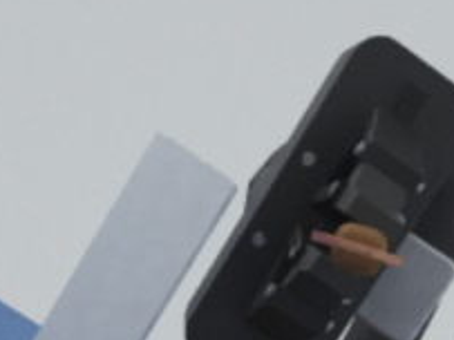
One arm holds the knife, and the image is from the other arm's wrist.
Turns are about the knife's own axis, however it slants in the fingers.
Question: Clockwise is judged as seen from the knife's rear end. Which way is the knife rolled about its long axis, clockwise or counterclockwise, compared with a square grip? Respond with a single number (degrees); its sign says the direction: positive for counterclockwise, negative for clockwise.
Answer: -15.5
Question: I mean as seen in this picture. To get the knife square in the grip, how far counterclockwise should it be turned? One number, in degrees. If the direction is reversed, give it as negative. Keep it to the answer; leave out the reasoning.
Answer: -15.5
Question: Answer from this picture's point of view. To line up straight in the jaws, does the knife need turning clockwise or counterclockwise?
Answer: Clockwise
